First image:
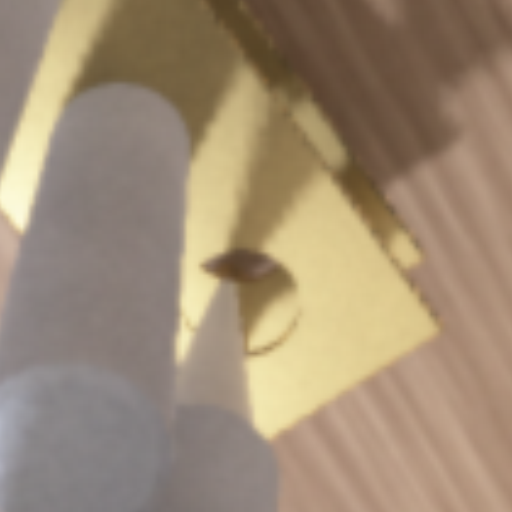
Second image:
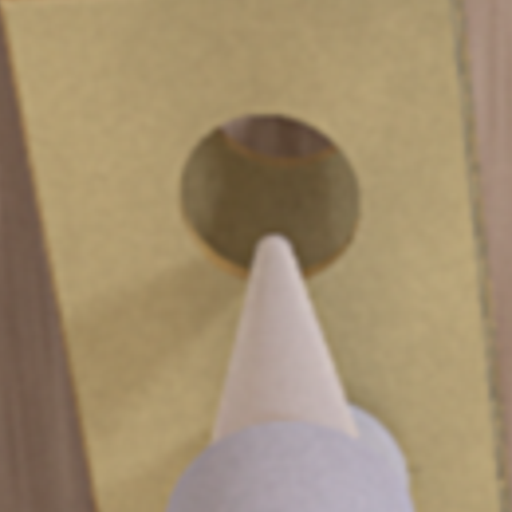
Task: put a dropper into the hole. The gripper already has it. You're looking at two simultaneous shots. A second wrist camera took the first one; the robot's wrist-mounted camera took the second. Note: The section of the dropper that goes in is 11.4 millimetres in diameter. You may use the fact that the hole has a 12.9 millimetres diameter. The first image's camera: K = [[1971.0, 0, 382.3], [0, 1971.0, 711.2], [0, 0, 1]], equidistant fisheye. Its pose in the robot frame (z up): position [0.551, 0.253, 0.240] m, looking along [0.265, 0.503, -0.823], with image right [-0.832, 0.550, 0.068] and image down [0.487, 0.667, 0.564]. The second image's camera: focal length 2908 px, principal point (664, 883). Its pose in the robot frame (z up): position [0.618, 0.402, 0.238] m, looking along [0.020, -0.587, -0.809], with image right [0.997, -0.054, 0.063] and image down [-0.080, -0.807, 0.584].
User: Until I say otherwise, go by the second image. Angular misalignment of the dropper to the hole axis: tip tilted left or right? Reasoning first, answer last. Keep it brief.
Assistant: Tip at (273, 251)
30 mm back along its center line: (285, 446)
If it were straight, that would be at (251, 446)
The difference has a component of 33.3 px right
At about 16.1 px/mm, that's 33.3 / 16.1 = 2.1 mm
Its tail end leans asin(2.1 / 30) = 4° that way, so its tip points left
Answer: left
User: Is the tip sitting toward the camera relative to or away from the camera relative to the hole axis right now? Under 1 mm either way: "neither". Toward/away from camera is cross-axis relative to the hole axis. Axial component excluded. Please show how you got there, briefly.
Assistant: The second image: tip at (273, 251), hole at (270, 200)
The first image: tip at (225, 289), hole at (241, 304)
Let g be the gap along the axis, d the offset away from the second image's camera, and s the offset to the right in the second image
s ≈ 0.7 mm
In the second image it looks 3.4 mm out along the axis: 0.39 g + 0.92 d = 3.4
In the first image it looks -1.6 mm out along the axis: 0.38 g - 0.86 d + 0.33 s = -1.6
Solving: g = 1.8 mm, d = 2.9 mm
Answer: away
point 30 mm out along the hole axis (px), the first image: (243, 424)
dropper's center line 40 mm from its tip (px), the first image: (197, 470)
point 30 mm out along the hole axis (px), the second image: (247, 389)
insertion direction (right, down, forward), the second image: [-0.06, -0.58, 0.81]
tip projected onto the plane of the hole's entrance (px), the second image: (274, 240)
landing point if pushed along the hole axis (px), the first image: (225, 283)
